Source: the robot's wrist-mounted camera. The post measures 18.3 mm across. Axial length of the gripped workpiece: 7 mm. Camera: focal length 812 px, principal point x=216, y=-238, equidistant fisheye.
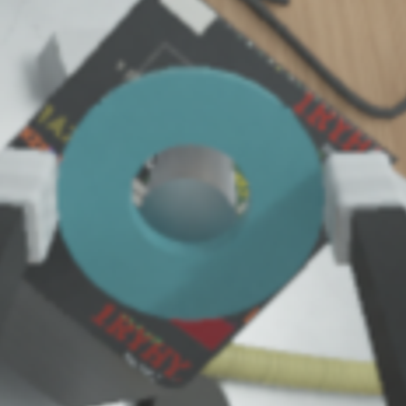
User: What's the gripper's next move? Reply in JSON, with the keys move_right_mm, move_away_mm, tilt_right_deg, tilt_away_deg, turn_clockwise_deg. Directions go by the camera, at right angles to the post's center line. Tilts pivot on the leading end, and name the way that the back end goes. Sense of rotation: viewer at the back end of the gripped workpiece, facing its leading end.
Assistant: {"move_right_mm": 0.2, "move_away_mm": 9.2, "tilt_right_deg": -2, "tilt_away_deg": 0, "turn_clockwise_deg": 0}
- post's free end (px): x=186, y=225
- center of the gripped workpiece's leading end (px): x=190, y=190
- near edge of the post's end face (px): x=192, y=178
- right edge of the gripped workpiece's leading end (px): x=317, y=201
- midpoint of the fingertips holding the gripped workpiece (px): x=190, y=188
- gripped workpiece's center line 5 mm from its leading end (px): x=190, y=198
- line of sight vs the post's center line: 17°
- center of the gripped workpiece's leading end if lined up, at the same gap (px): x=185, y=240
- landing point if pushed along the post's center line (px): x=192, y=178
